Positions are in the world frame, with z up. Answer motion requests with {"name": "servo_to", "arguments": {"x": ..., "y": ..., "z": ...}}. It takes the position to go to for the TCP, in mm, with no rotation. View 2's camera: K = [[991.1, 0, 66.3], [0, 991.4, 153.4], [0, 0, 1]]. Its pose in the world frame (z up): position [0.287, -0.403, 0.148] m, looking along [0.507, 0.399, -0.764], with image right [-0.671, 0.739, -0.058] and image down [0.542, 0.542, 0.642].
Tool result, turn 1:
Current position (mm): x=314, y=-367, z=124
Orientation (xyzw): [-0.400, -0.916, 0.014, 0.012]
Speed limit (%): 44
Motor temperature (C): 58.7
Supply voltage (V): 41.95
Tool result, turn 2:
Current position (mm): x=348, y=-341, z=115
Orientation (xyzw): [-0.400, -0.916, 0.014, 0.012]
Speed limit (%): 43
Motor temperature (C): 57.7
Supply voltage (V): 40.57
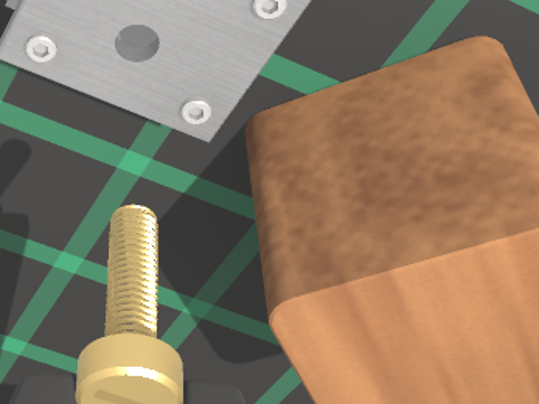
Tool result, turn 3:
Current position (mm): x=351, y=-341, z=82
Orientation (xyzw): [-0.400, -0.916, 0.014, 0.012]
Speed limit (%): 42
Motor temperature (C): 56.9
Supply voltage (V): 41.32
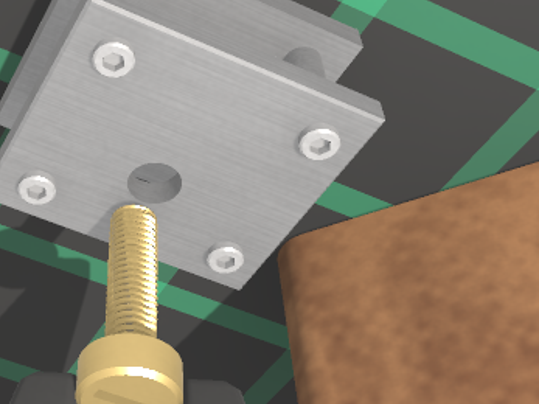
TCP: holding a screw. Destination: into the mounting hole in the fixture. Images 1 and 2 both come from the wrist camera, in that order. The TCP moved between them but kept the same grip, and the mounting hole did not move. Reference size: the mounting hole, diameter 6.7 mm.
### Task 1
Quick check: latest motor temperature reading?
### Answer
56.9 C
